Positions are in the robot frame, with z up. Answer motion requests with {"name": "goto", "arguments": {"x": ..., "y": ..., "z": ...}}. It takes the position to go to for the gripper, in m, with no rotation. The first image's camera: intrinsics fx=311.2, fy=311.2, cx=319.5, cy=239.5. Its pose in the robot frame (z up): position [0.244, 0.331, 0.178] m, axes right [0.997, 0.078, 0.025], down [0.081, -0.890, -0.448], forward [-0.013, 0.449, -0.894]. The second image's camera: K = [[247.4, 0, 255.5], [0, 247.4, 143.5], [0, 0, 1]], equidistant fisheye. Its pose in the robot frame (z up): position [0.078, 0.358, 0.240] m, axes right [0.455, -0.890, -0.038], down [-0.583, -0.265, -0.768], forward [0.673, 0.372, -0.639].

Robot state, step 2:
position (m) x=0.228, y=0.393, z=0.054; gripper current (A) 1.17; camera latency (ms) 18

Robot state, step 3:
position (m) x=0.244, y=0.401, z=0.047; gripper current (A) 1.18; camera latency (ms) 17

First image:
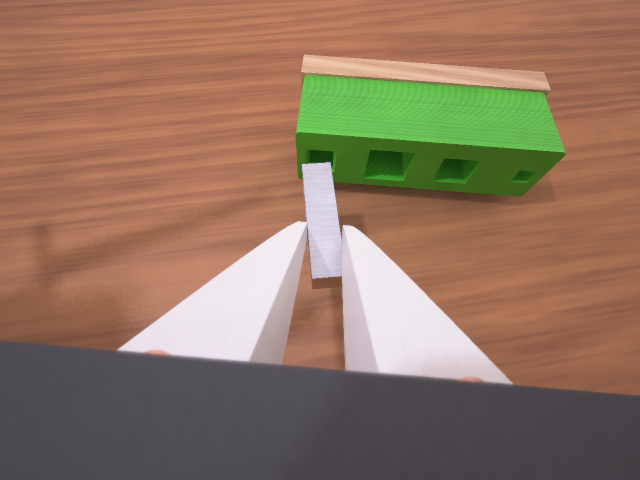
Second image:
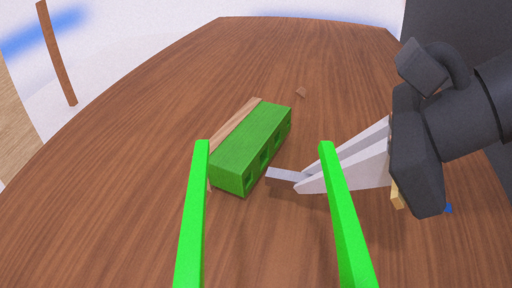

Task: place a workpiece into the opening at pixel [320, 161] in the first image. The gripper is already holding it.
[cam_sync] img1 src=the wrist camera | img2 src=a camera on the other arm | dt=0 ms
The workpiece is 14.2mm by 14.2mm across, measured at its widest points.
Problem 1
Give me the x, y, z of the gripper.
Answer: x=0.244, y=0.401, z=0.047

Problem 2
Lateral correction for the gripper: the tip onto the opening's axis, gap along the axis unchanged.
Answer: {"name": "goto", "arguments": {"x": 0.245, "y": 0.401, "z": 0.030}}

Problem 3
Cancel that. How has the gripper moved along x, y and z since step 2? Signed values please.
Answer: x=0.016, y=0.008, z=-0.007
